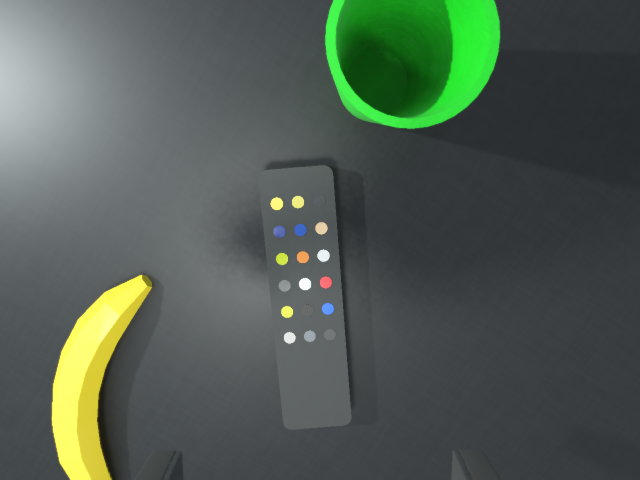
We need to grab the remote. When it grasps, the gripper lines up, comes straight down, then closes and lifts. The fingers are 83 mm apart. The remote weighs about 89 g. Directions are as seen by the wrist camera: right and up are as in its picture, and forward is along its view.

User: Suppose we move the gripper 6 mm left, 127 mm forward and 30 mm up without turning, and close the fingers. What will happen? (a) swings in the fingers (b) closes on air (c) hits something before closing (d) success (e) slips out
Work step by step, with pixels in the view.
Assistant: Open fingertips: [234, 312] and [381, 312]
Their height above the table: 27 mm
Way in: clear.
Between the pads: nothing. They close 10 mm short of it.
Answer: b

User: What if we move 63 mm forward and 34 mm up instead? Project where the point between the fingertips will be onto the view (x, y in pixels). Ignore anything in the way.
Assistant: [318, 323]

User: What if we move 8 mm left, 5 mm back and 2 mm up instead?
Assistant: [289, 469]

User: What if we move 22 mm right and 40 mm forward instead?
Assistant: [373, 422]
